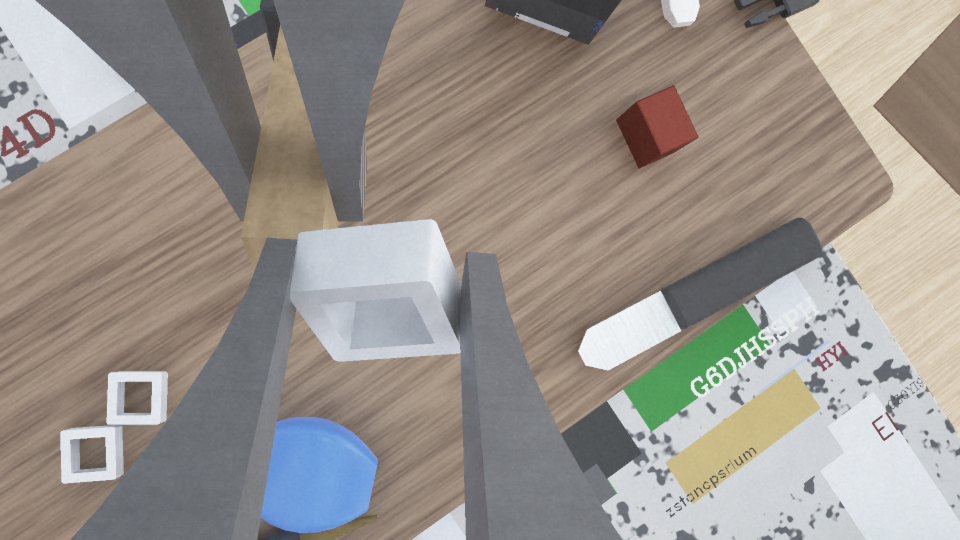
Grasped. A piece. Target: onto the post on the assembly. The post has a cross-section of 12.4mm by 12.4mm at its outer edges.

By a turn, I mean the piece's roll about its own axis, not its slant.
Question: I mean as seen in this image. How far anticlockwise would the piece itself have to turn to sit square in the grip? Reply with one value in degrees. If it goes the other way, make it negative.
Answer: -19
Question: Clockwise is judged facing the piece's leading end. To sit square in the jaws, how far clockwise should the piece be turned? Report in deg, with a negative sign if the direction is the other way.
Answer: -19
